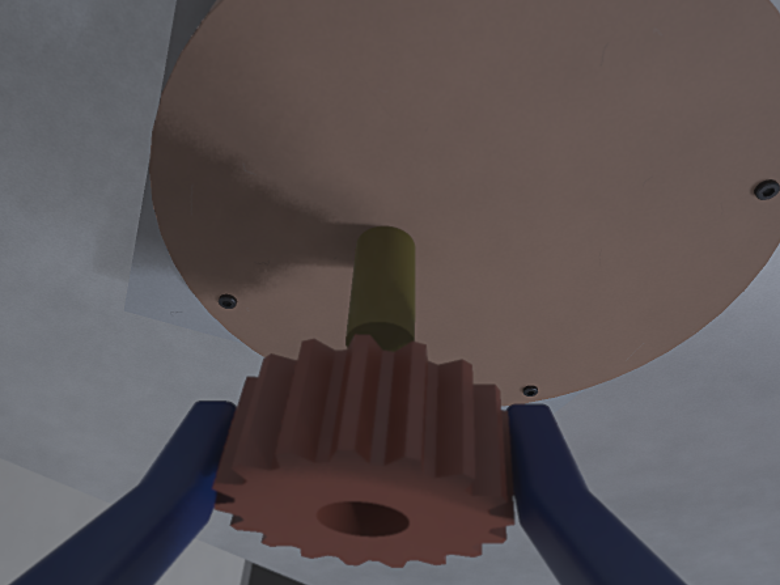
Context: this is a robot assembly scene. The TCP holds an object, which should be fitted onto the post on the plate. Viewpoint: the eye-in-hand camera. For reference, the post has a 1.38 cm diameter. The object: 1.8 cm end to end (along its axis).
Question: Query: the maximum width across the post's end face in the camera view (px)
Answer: 70
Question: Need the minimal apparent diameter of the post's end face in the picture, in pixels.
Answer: 42
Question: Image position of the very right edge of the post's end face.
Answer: (414, 345)
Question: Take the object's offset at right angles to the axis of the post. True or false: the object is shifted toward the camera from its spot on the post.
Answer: True
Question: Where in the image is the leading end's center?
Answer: (374, 415)
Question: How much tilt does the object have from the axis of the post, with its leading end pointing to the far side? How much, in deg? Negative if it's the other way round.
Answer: -1
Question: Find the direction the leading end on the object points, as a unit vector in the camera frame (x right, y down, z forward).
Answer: [0.06, -0.73, 0.68]
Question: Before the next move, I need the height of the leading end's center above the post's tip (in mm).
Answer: 17.6
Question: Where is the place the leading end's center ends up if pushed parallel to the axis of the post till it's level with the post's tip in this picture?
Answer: (379, 334)
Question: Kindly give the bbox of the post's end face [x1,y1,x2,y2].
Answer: [345, 321, 415, 364]
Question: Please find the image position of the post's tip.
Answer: (380, 343)
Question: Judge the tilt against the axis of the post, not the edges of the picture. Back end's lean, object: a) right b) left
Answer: b
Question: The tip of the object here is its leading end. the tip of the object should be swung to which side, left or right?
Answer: left
